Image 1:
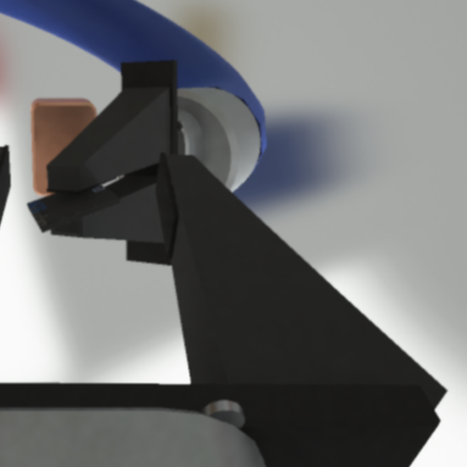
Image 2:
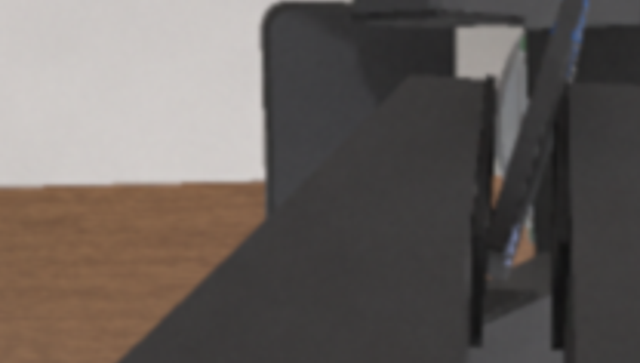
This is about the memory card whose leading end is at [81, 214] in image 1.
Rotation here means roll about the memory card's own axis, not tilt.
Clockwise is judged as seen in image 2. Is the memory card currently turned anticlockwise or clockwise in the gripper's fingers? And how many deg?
16° clockwise
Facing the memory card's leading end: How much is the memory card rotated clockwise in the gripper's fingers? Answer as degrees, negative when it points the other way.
-16
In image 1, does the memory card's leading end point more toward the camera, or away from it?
Toward
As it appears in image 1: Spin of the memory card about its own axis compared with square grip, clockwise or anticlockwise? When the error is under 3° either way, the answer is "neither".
Anticlockwise
